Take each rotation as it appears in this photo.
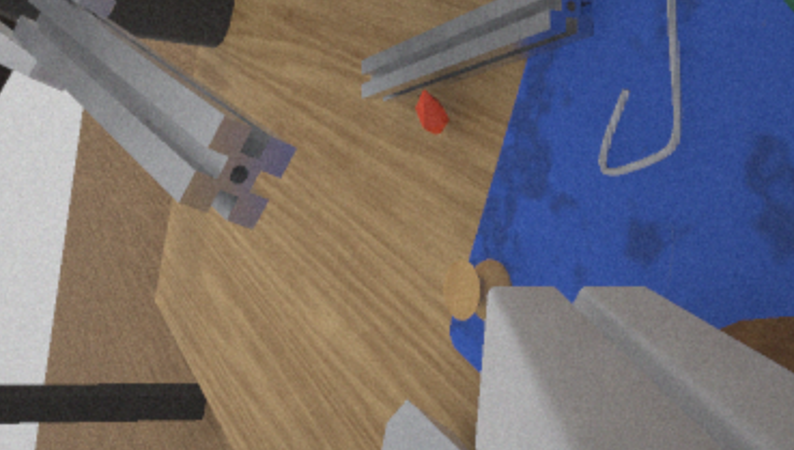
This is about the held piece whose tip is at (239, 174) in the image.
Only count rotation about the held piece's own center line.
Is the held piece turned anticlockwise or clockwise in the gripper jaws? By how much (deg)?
Anticlockwise, 4°
